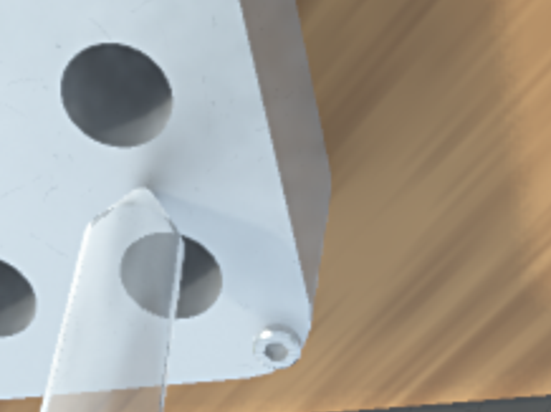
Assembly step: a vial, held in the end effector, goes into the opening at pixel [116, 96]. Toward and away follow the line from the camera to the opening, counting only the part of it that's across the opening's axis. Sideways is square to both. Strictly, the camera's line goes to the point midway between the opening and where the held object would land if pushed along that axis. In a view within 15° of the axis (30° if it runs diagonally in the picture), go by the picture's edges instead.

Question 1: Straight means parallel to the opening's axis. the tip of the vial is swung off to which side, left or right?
left
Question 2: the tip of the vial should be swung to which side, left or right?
right
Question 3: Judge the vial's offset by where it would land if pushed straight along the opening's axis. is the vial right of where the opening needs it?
yes
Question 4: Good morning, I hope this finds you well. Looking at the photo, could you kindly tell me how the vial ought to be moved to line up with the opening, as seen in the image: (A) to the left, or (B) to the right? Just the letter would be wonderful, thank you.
A
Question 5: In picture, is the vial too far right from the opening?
Yes
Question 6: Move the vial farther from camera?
No
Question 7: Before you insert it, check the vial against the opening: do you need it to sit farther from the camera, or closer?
Closer
